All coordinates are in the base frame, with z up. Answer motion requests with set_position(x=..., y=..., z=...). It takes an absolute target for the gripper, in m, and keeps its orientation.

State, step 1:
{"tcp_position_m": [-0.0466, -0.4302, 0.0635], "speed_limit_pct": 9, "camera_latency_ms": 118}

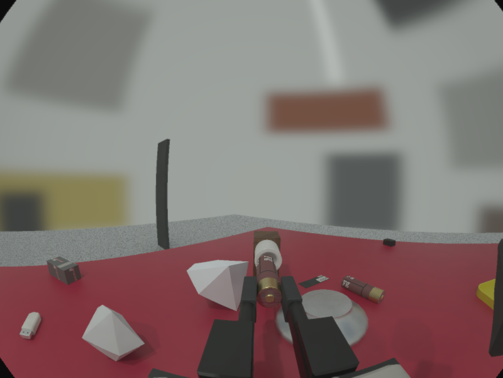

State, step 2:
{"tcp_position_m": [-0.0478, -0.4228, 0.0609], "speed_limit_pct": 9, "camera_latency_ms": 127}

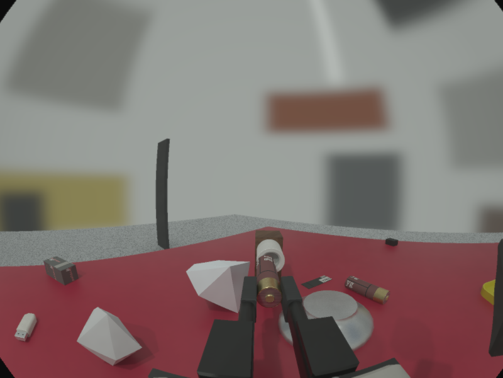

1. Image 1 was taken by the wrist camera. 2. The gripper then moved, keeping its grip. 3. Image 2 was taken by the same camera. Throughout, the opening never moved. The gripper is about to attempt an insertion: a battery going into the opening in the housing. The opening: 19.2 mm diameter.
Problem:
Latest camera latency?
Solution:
127 ms
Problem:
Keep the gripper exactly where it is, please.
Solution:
set_position(x=-0.0478, y=-0.4228, z=0.0609)
